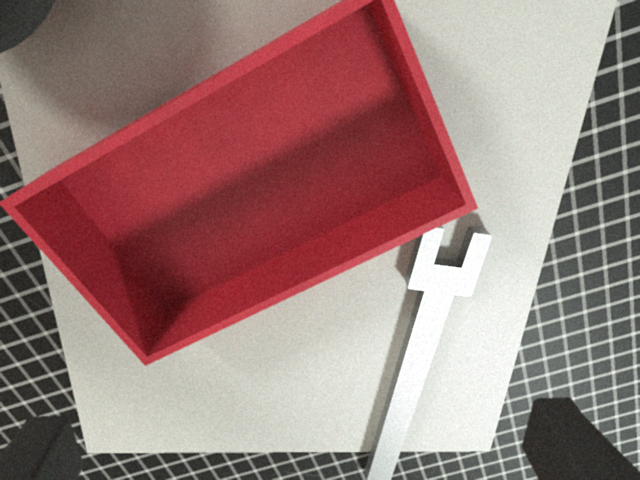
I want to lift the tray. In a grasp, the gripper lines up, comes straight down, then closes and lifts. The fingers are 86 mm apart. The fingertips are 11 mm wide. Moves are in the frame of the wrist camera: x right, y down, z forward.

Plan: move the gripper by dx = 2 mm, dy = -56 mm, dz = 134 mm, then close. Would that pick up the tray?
No
